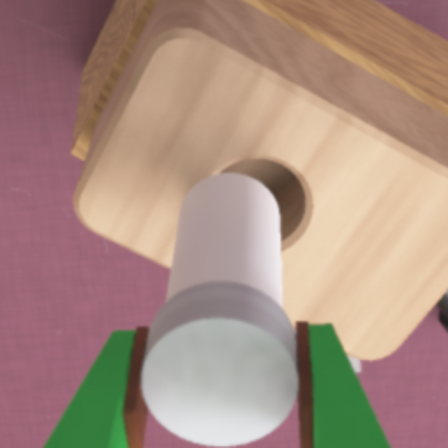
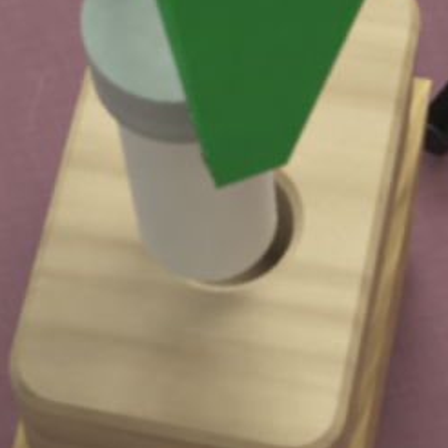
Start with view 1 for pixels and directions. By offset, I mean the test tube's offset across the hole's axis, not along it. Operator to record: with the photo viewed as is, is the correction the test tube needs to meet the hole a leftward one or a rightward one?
Rightward
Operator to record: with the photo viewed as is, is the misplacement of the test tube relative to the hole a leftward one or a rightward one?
Leftward
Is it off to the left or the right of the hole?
left
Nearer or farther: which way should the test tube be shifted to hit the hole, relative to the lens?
Farther
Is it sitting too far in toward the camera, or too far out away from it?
Too far in toward the camera
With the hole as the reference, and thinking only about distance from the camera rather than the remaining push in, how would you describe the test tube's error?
Closer to the camera than the target
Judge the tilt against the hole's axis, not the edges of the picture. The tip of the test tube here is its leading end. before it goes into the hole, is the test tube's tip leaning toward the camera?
no
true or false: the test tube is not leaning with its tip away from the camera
false
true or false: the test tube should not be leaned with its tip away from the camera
true
